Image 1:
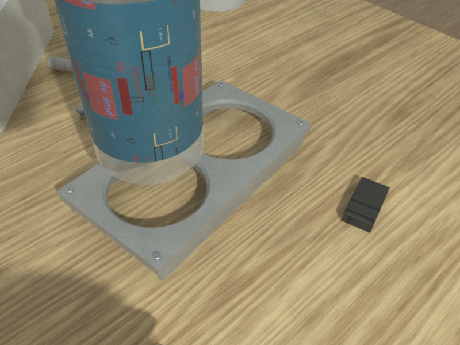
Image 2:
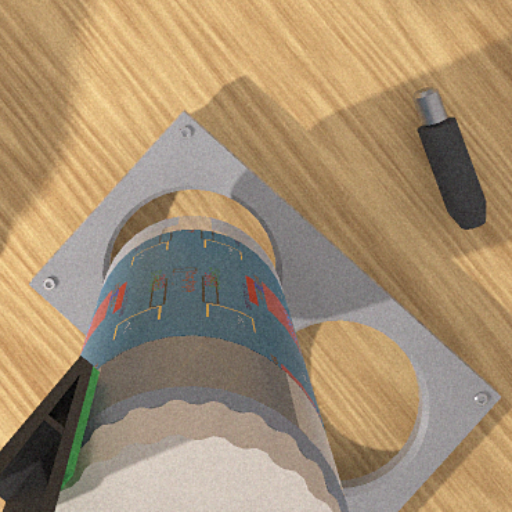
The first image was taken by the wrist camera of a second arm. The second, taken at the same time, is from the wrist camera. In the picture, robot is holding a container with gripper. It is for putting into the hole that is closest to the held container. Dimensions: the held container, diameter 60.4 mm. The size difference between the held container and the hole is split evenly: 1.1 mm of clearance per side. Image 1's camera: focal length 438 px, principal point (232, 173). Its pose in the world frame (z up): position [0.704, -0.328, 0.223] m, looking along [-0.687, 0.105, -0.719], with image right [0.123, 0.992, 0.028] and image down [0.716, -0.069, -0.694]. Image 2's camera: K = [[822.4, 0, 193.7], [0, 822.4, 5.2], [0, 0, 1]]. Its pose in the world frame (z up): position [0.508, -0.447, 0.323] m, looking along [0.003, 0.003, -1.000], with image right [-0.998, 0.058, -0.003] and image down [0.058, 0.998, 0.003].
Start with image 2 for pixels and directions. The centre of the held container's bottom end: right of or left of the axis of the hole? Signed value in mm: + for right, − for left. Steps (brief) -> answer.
Leading end at (192, 304), hole at (192, 275)
Gap along the axis ≈ 30.7 mm
Pushed straight in, it lands at (192, 274)
Its miss has a component of 0.1 px left
Scale that way ≈ 2.71 px/mm
Offset = 0.1 / 2.71 = 0.0 mm
So: 0.0
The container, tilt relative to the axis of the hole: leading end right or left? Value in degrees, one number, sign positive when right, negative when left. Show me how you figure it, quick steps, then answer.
Leading end at (192, 304)
50 mm back along its center line: (191, 372)
If it were straight, that would be at (191, 372)
The difference has a component of 0.2 px right
At about 3.69 px/mm, that's 0.2 / 3.69 = 0.1 mm
Its back end leans asin(0.1 / 50) = 0° that way
So: 0
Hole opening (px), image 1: (156, 184)
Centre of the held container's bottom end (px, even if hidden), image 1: (151, 148)
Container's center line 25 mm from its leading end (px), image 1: (146, 114)
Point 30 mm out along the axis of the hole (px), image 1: (151, 149)
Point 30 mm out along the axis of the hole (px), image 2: (192, 305)
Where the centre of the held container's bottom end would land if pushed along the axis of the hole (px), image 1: (156, 184)
